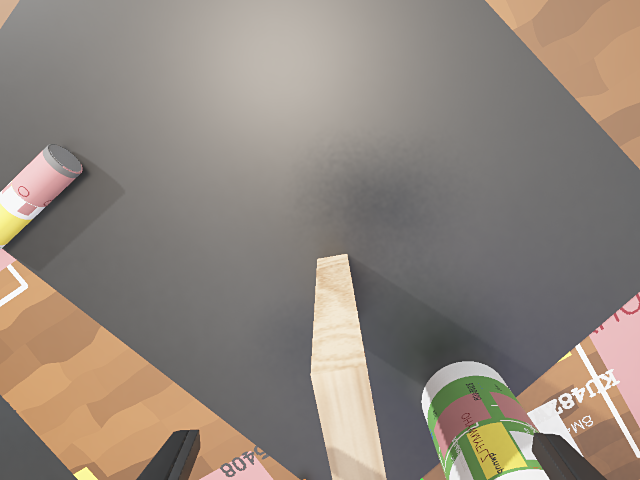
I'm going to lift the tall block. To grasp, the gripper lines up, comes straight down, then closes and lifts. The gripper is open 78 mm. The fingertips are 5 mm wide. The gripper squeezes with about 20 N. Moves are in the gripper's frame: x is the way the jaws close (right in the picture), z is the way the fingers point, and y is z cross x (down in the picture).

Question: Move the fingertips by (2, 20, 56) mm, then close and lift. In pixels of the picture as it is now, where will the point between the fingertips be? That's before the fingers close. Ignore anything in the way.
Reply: (356, 383)

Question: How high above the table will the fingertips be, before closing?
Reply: 80 mm

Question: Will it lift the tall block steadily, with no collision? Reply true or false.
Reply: true

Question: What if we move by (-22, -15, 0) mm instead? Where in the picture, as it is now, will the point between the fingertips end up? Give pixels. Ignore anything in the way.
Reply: (273, 381)

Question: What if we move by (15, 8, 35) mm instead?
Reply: (403, 388)

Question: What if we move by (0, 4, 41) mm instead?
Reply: (354, 363)
